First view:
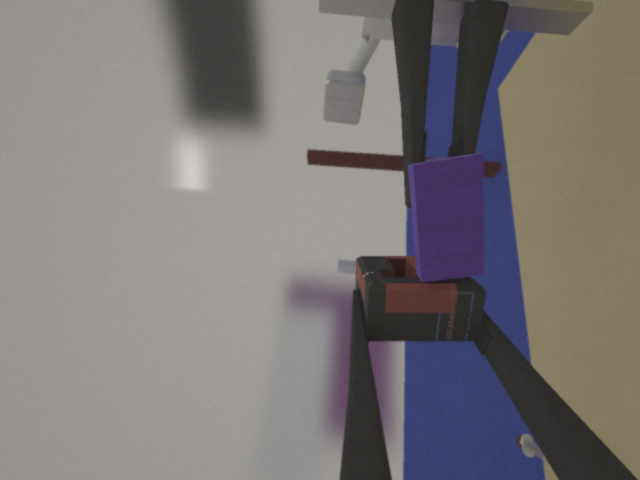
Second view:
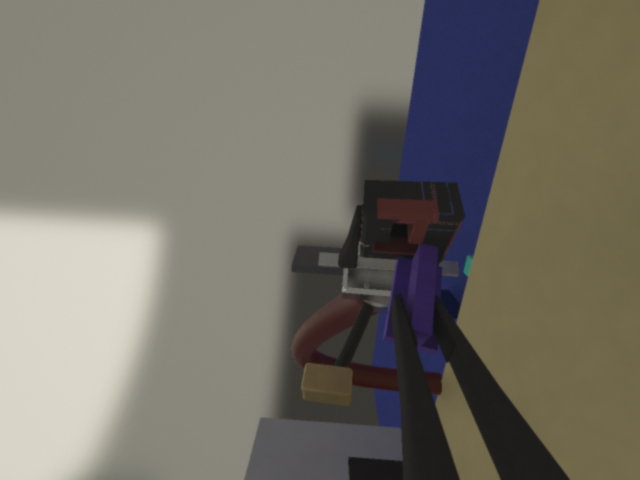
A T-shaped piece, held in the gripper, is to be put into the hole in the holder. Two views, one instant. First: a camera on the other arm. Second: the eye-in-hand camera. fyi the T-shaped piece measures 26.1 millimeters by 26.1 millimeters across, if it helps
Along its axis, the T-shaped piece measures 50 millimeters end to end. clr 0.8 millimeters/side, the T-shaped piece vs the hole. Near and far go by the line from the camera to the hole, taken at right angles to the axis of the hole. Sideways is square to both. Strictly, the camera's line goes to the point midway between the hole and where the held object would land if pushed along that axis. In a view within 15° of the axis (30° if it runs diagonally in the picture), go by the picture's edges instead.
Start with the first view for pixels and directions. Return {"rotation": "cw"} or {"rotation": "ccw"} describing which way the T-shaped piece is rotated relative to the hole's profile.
{"rotation": "cw"}

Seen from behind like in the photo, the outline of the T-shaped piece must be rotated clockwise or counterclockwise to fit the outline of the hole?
counterclockwise

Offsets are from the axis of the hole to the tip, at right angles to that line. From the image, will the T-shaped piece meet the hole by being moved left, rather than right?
Yes

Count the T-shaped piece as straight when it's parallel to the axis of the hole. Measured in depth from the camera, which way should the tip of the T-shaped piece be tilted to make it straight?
Toward the camera

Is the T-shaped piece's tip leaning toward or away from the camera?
It's leaning away from the camera.

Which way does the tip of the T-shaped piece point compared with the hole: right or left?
Right

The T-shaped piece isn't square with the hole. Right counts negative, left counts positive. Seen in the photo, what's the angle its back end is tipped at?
9°

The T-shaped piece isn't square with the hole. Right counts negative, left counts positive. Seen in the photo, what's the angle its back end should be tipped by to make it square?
-9°

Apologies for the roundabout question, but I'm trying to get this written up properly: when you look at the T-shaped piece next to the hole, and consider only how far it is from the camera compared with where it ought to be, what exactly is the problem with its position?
It's too close to the camera
